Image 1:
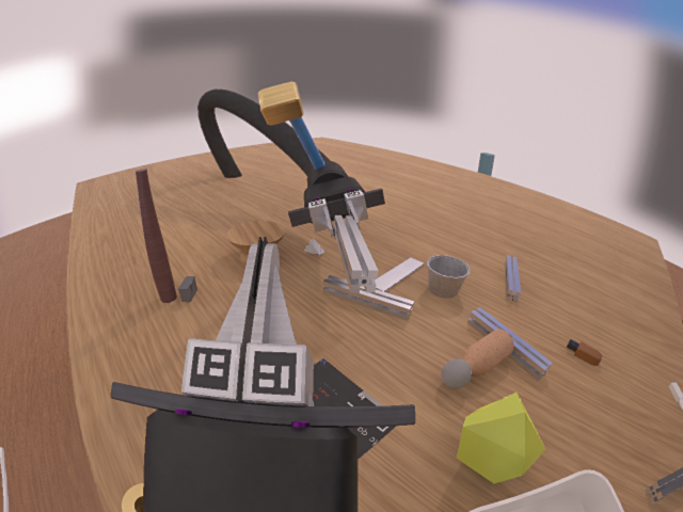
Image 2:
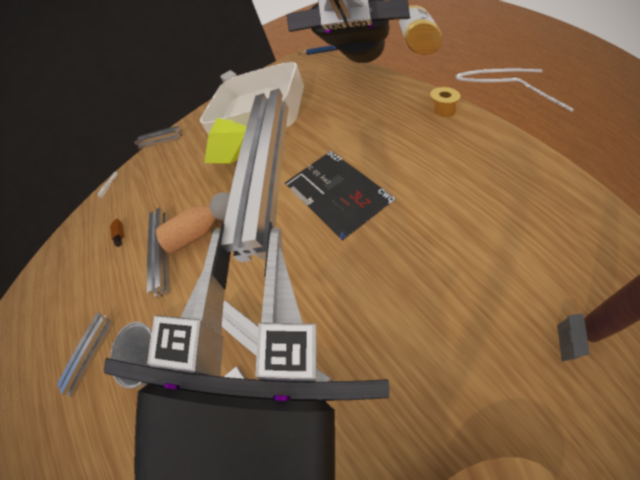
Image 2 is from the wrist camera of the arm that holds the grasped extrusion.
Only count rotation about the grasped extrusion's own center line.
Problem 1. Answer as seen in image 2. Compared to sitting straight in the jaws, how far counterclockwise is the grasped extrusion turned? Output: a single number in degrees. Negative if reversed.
+16
